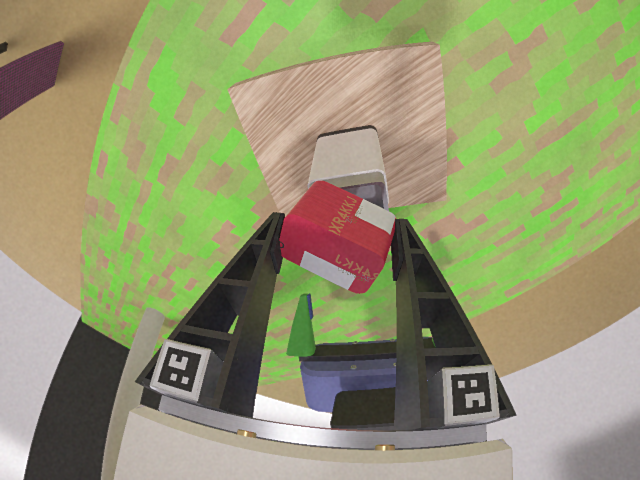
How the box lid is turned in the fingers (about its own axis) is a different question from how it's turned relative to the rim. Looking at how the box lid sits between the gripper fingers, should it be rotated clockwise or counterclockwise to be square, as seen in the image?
Counterclockwise
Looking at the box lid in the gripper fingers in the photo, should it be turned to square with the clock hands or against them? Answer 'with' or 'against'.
against
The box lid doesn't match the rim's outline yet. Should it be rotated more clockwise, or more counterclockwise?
It should be rotated more counterclockwise.
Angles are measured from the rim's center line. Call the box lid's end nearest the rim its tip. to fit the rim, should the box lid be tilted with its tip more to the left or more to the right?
left
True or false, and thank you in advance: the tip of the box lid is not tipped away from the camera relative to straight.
False
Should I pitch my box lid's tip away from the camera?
No.
